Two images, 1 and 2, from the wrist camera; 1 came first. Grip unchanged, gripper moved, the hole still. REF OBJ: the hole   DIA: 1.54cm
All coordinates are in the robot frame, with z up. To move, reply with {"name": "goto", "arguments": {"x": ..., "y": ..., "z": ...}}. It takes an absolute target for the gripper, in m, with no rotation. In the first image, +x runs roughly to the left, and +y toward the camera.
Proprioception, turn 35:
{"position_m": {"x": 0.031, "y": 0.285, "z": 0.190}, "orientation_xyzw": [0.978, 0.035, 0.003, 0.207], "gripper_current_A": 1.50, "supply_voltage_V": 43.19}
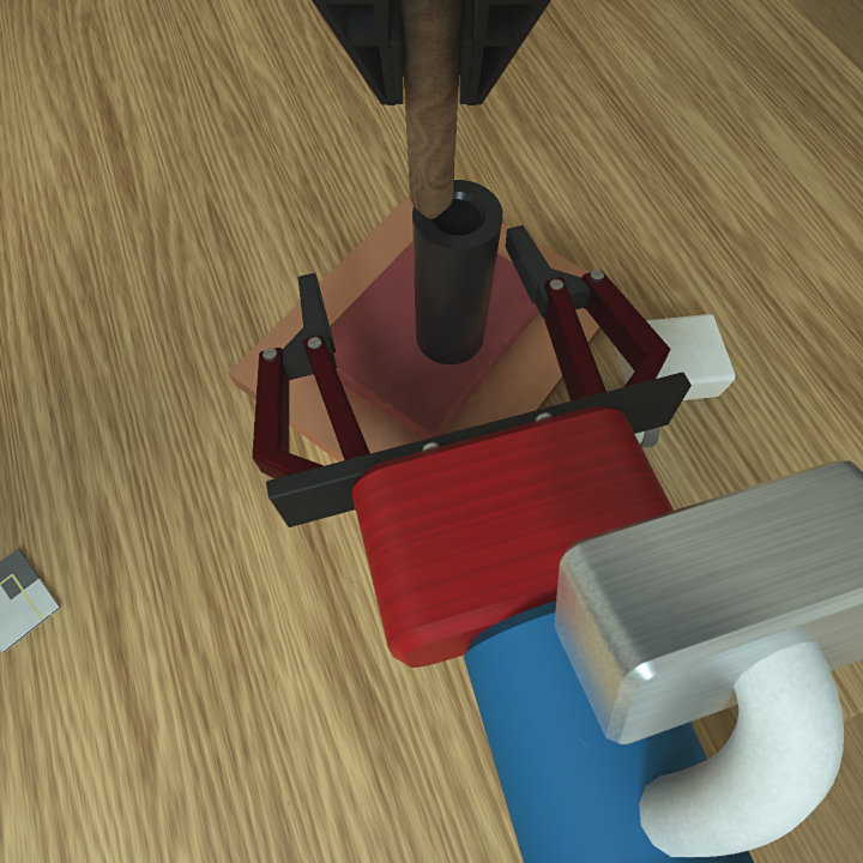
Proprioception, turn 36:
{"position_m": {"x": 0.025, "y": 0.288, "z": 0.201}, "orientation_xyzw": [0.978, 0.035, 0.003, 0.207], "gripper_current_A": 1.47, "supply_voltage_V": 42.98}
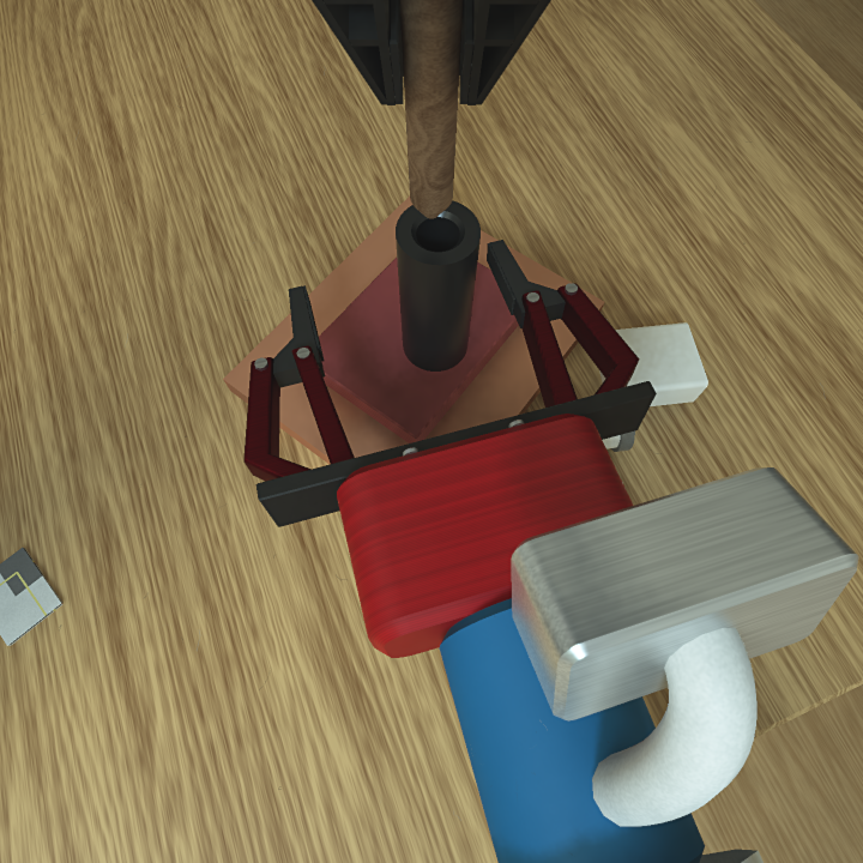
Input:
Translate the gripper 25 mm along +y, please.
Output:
{"name": "goto", "arguments": {"x": 0.025, "y": 0.313, "z": 0.201}}

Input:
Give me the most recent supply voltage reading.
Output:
42.98 V
